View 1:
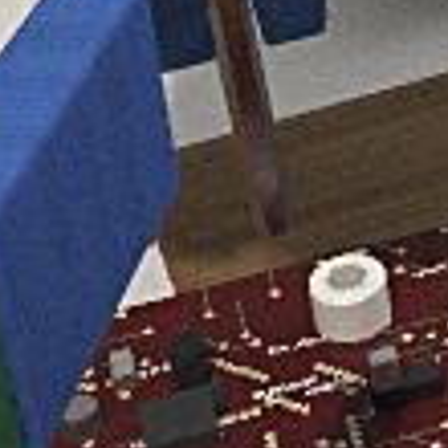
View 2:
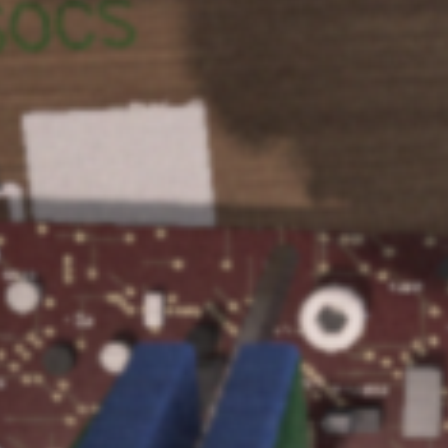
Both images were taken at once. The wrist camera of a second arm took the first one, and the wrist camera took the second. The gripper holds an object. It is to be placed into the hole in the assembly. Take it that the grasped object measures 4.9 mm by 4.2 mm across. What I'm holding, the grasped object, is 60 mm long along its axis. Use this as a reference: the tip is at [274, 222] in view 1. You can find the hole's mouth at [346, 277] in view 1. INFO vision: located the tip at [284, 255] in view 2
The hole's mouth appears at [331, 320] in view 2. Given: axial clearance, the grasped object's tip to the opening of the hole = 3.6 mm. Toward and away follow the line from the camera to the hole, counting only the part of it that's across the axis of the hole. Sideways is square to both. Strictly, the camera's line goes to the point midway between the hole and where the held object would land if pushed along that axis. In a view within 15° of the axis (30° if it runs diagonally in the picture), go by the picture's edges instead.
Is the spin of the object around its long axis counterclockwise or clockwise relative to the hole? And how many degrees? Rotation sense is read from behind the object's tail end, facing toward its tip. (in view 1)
Hard to tell from this view: probably between 13° clockwise and 17° counterclockwise. A closer look or another angle would help.

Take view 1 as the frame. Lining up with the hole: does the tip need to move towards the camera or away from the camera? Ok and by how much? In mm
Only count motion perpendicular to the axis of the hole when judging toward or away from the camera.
9.7 mm towards

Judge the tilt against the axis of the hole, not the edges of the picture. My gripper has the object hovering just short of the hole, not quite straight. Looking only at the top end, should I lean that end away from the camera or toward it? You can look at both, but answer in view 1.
Away from the camera.

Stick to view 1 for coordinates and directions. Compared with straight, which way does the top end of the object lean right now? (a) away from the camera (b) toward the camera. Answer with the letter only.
b

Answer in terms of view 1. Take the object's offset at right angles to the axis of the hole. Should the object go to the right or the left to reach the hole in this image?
The right
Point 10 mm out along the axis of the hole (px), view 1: [335, 217]
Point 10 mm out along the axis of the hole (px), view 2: [325, 327]
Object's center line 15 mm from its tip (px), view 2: [269, 297]
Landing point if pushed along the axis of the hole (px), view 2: [287, 253]
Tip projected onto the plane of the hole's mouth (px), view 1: [278, 243]
